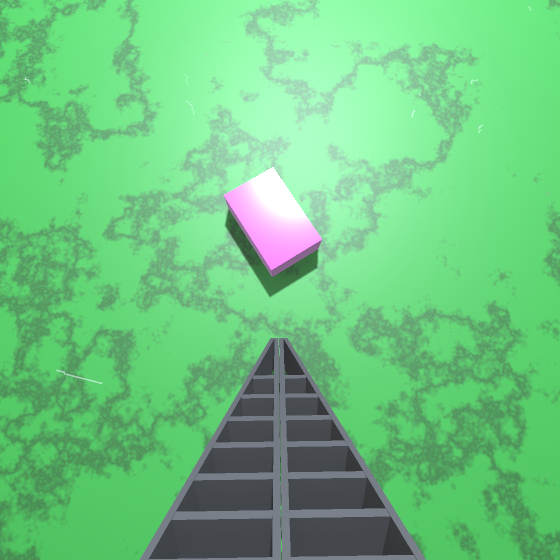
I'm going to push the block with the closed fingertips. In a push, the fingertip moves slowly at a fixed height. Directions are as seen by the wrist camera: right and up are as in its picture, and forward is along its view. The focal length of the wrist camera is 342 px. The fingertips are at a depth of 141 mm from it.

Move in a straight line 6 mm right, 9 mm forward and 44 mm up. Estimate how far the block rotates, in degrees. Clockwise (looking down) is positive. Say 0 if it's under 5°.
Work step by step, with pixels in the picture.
The push goes from (279, 352) to (293, 248).
In the picture, it goes mostly up.
The center of mass is at (272, 222).
The push's line passes right of the center of mass.
Pushing up, right of the center of mass, turns it counterclockwise.
Answer: -13
